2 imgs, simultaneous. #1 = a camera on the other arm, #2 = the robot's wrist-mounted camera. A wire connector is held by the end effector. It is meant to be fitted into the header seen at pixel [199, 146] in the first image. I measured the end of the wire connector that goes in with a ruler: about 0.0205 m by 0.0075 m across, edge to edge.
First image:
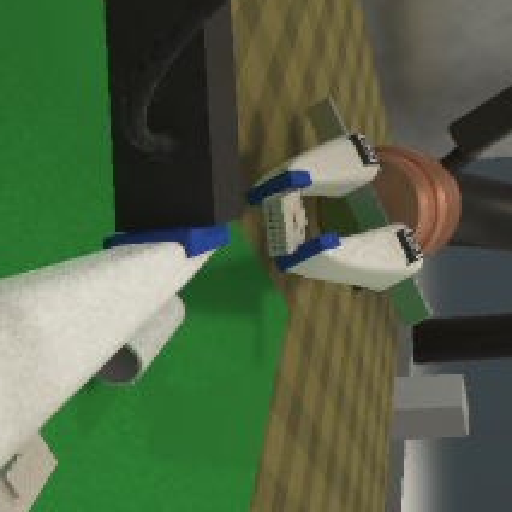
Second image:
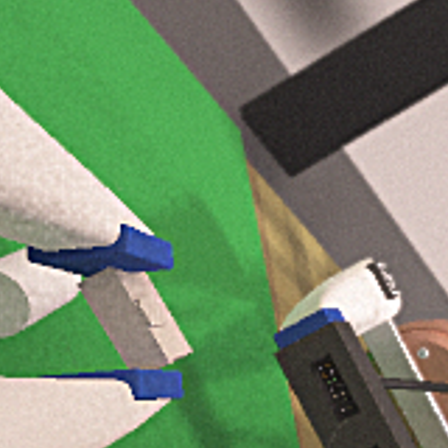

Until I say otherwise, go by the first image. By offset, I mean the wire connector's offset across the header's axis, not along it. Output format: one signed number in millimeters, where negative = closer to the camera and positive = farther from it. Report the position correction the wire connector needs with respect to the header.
-10.1
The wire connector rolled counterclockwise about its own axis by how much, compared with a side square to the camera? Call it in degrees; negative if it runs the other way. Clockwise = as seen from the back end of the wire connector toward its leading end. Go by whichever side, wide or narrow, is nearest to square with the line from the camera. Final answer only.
25
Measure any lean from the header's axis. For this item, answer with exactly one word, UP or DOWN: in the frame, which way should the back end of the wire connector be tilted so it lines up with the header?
DOWN
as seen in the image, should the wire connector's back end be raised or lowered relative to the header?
it should be lowered.
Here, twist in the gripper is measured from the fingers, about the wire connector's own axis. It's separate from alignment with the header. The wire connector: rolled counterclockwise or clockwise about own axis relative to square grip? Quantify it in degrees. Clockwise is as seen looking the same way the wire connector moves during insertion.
Counterclockwise, 23°
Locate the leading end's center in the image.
(275, 227)
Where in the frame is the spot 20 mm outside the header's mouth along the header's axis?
(233, 147)
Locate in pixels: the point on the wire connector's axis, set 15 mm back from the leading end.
(292, 217)
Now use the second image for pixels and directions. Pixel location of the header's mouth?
(333, 387)
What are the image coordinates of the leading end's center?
(154, 318)
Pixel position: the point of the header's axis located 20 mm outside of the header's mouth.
(313, 393)
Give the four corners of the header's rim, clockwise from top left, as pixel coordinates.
(307, 364), (329, 352), (360, 411), (338, 423)
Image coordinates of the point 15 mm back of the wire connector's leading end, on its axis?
(124, 323)
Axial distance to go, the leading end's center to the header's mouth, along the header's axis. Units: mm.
68.2 mm
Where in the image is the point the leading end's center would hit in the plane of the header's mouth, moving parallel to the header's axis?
(270, 320)
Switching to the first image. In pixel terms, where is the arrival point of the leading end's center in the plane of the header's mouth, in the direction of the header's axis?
(175, 260)
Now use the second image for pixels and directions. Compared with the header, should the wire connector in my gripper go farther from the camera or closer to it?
It should go closer to the camera.
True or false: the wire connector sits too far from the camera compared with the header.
True
